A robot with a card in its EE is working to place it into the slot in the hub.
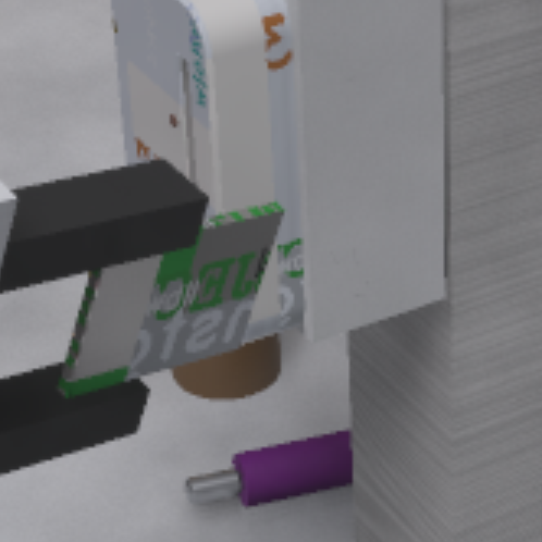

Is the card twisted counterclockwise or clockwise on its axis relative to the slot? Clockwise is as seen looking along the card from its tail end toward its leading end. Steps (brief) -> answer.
Across its leading end, its midline runs from [235, 343] to [281, 205]
Matched to the slot, that would run from [246, 352] to [269, 197]
So it's rolled about 12° clockwise
So: clockwise
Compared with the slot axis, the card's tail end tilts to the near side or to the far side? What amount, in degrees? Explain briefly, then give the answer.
If it were straight, the card would be seen about 68° from end-on
It's seen about 48° from end-on
Its tail end leans 68 - 48 = 20° to the near side, so its leading end points to the far side
So: 20° to the near side
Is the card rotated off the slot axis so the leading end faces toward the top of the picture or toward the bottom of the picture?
down
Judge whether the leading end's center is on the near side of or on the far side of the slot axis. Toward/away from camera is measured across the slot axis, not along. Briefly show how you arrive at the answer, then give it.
Leading end at [257, 275], slot at [188, 132]
Gap along the axis ≈ 10.6 mm
Pushed straight in, it lands at [323, 254]
Its miss has a component of 92.7 px to the near side
Scale that way ≈ 2.63 px/mm
Offset = 92.7 / 2.63 = 35.2 mm
So: near side
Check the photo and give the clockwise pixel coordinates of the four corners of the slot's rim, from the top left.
[178, 56], [186, 63], [197, 205], [189, 198]
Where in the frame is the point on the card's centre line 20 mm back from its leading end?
[150, 304]
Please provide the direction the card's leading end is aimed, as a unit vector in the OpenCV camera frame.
[0.67, -0.23, 0.71]
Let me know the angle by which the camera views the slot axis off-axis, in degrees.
68
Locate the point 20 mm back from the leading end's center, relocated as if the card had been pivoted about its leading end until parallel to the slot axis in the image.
[129, 317]
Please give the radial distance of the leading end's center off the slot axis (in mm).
42.1
